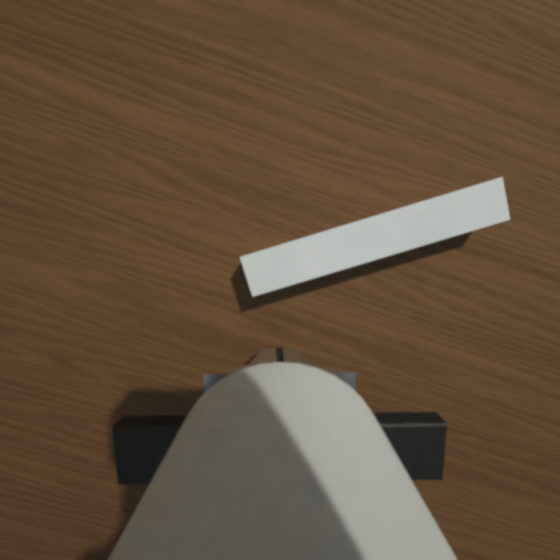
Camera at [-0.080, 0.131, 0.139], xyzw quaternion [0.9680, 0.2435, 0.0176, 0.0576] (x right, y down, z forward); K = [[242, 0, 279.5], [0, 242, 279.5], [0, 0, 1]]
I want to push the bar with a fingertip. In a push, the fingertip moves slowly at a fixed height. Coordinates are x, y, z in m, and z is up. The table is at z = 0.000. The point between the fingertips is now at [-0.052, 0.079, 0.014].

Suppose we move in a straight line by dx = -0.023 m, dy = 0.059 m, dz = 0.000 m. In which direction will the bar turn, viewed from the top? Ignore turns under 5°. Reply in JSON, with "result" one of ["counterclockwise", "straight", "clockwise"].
{"result": "clockwise"}

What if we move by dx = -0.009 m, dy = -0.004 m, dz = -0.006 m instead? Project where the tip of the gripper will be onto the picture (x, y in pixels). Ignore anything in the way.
[261, 353]

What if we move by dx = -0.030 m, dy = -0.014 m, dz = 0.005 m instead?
[216, 359]
